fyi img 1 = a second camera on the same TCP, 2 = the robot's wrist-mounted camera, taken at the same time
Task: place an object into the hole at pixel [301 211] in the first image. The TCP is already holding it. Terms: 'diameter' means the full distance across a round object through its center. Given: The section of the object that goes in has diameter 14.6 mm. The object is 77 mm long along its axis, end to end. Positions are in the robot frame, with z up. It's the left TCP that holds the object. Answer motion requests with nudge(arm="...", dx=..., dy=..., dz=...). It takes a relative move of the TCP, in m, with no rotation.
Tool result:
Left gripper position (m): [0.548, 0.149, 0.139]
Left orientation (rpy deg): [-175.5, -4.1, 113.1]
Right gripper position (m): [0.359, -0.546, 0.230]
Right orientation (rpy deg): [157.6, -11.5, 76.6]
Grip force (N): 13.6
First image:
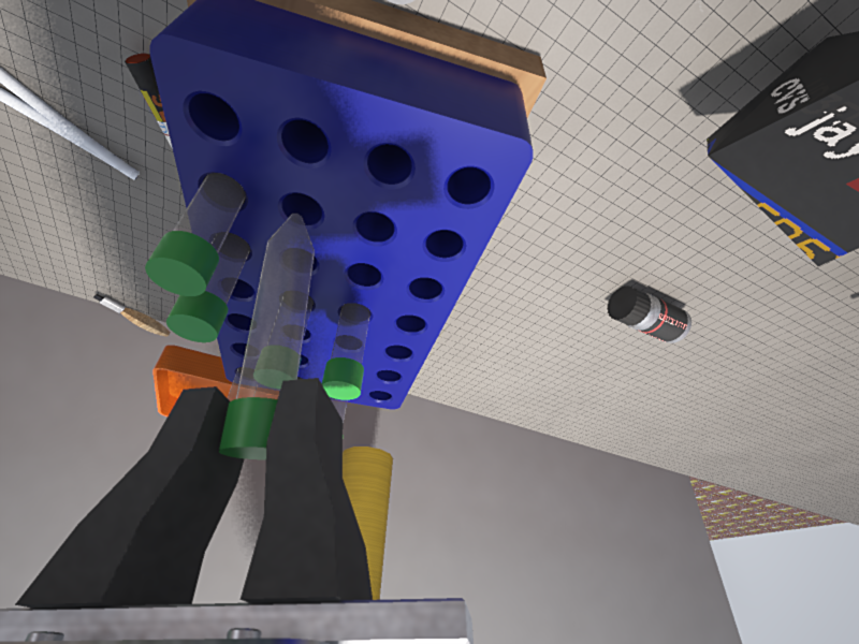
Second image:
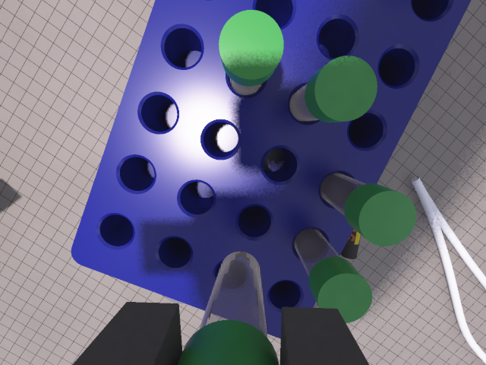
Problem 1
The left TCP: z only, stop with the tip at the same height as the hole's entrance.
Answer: nudge(arm="left", dx=0.000, dy=0.000, dz=-0.017)
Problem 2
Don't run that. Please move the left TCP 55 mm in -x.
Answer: nudge(arm="left", dx=-0.055, dy=0.000, dz=0.000)
